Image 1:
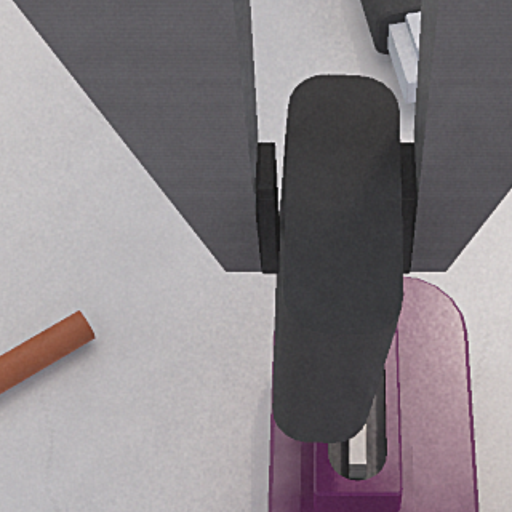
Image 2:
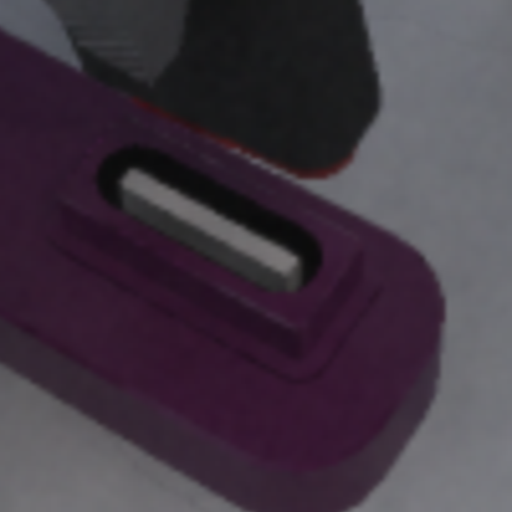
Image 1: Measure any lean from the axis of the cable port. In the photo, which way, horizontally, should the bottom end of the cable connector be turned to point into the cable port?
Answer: Right
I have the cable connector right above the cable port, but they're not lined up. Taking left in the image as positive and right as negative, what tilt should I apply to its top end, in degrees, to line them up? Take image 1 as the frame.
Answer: 4°
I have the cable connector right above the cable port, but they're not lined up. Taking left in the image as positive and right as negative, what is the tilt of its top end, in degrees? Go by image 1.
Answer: -4°
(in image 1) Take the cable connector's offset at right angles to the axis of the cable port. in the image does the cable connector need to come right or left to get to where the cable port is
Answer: right
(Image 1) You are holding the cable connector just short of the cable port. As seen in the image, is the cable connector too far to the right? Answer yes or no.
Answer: No
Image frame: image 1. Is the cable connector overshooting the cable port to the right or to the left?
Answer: left
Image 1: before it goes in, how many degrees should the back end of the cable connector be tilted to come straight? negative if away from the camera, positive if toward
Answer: -7°
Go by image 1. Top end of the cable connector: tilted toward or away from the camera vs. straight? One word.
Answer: toward
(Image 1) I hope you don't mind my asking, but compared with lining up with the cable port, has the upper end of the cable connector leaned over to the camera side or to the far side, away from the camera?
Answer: Camera side
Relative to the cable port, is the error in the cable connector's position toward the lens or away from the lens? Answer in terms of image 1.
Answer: Away from the lens
